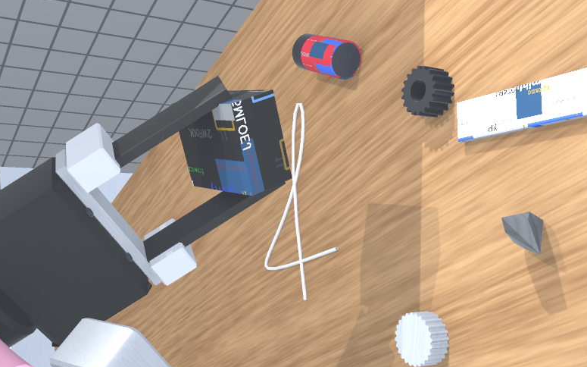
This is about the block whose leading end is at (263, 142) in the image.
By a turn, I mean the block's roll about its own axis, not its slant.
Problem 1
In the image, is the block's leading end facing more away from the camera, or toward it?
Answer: toward
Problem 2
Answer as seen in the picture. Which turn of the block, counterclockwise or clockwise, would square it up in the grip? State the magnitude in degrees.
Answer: 24° counterclockwise
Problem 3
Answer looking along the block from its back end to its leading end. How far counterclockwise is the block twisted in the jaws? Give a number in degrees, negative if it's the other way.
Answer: 24
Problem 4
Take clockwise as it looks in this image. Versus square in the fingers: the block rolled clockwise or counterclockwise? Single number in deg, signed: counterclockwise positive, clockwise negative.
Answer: -24
